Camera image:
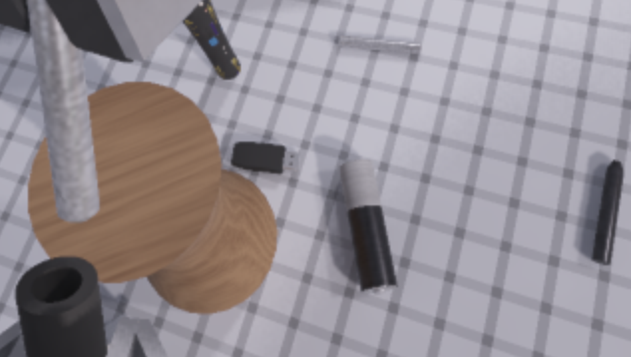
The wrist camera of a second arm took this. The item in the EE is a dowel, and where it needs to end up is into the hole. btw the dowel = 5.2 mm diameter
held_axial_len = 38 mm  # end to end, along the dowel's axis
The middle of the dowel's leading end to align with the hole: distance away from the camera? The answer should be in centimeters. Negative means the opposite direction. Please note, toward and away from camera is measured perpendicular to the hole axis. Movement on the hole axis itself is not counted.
0.32
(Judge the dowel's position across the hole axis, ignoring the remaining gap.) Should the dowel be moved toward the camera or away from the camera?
away from the camera
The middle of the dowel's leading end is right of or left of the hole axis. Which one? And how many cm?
right, 0.40 cm
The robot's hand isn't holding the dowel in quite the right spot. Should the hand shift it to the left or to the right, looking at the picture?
It should shift it to the left.
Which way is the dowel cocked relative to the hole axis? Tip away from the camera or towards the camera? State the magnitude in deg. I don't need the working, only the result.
towards, 3°
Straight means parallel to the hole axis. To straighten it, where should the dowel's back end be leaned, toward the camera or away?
It should be leaned toward the camera.
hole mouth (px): x=56, y=284
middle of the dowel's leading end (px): x=79, y=213
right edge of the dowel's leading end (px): x=94, y=210
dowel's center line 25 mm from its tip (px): x=54, y=22
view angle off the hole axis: 49°
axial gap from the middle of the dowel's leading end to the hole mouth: 1.28 cm
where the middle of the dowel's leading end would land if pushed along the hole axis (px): x=90, y=293
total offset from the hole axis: 0.51 cm
